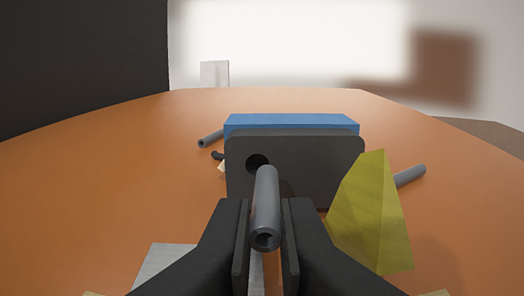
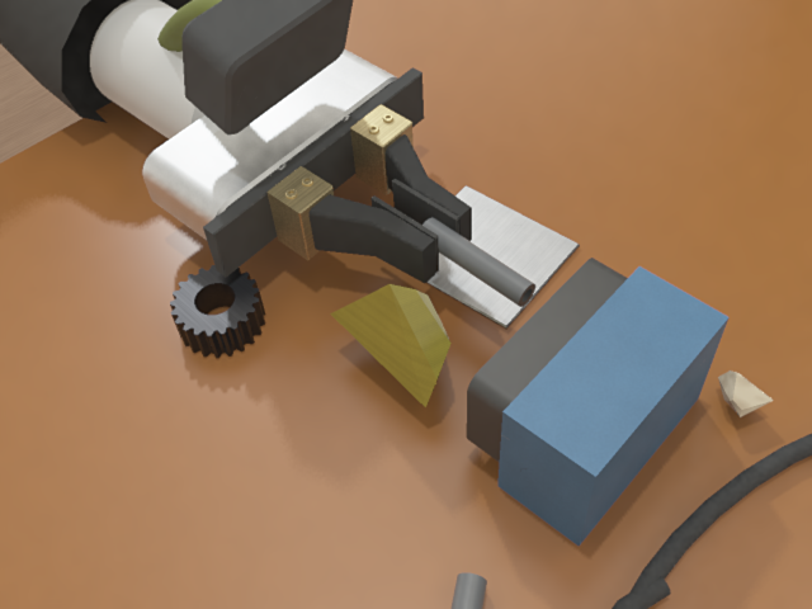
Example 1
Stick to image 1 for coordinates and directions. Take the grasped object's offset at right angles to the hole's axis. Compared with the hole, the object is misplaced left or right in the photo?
Right
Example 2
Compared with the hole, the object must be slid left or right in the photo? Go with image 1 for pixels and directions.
Left
